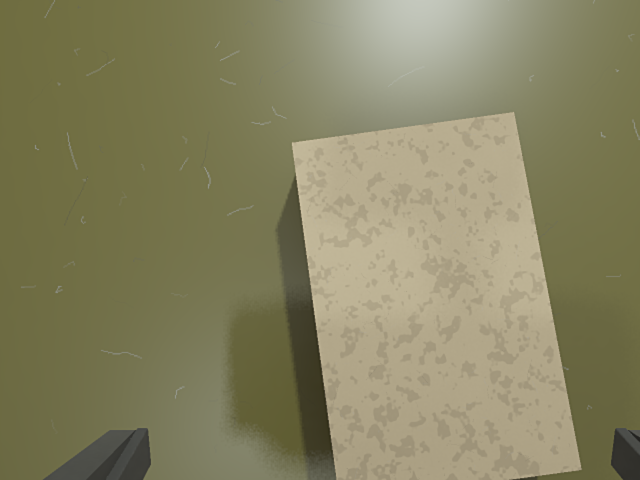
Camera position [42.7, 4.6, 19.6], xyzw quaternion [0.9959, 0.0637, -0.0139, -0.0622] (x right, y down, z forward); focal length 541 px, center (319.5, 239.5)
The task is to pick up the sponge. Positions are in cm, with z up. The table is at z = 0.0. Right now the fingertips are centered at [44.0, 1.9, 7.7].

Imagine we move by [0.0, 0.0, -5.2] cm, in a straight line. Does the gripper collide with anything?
Yes.

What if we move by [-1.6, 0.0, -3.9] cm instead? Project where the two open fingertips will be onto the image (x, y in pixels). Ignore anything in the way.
[141, 403] and [482, 402]

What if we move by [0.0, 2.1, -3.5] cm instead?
[204, 335] and [551, 334]
